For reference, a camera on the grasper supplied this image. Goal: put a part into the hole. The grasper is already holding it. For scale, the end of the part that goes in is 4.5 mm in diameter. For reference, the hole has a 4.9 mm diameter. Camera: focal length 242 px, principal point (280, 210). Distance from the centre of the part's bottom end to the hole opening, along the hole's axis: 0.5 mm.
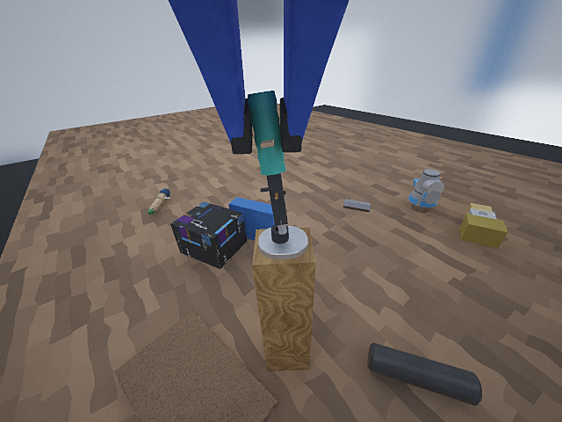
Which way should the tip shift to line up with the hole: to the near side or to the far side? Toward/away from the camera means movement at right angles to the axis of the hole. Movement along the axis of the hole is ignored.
far side
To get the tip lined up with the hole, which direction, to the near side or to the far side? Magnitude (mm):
far side, 4.2 mm
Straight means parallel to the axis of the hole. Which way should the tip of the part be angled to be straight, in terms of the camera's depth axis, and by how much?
Away from the camera, 8°
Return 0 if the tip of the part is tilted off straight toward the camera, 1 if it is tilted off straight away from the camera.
0
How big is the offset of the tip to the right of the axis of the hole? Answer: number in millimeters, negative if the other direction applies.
+1.6
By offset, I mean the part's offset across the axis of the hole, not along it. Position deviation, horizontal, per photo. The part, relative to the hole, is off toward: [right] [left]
Right
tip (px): (282, 232)
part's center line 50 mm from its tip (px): (268, 139)
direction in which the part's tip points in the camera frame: [0.14, 0.90, 0.42]
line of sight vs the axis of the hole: 53°
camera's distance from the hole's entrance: 13.8 cm
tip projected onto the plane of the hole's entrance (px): (282, 233)
